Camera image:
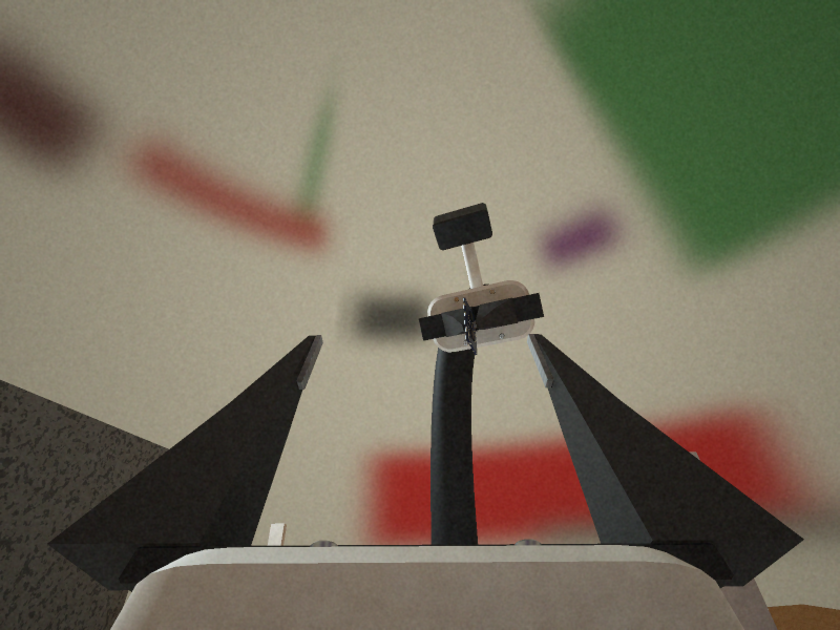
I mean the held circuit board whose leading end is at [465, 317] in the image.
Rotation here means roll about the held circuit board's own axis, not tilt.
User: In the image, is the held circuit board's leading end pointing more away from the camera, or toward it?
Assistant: toward

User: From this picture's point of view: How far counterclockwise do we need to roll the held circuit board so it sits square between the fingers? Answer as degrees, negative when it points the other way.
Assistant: 4

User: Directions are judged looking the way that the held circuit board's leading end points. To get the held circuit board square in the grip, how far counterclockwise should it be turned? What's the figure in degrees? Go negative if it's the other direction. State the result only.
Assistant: -4
